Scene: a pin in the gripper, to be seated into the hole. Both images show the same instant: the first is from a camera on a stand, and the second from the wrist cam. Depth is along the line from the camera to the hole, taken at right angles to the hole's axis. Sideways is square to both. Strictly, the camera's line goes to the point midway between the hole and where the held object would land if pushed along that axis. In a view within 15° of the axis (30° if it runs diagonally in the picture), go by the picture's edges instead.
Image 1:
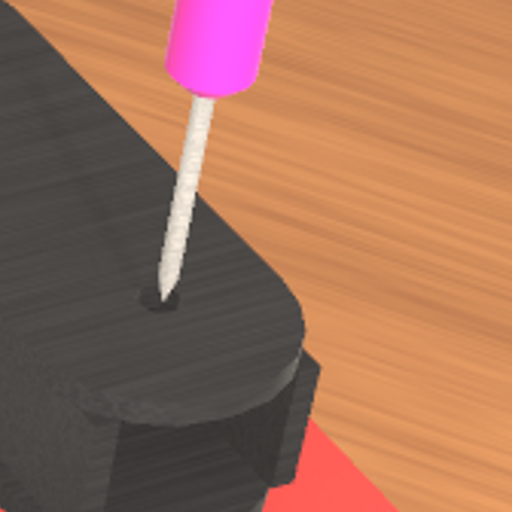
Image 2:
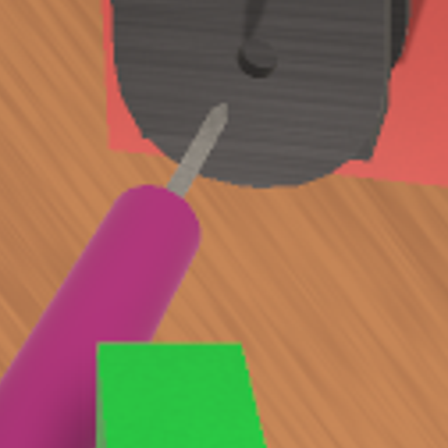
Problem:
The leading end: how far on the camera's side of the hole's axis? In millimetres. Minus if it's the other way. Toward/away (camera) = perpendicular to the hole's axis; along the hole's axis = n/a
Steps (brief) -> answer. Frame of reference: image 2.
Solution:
Image 2: leading end at (225, 104), hole at (257, 59)
Image 1: leading end at (163, 299), hole at (159, 299)
Let g be the gap along the axis, d the offset away from image 2's camera, and s the offset to the right in image 2
s ≈ -0.6 mm
In image 2 it looks 6.4 mm out along the axis: 0.44 g + 0.9 d = 6.4
In image 1 it looks 0.0 mm out along the axis: 0.8 g - 0.58 d + 0.12 s = 0.0
Solving: g = 3.9 mm, d = 5.2 mm
Final answer: -5.2
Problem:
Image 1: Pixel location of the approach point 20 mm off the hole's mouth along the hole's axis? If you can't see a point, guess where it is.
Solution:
(189, 150)
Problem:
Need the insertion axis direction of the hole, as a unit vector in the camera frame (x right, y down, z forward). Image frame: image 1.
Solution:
[-0.03, 0.77, 0.64]
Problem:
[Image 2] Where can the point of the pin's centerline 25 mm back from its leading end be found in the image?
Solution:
(168, 203)
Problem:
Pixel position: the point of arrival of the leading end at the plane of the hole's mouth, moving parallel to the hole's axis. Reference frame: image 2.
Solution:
(233, 90)
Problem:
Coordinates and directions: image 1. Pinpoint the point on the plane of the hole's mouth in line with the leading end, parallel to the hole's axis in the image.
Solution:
(157, 328)
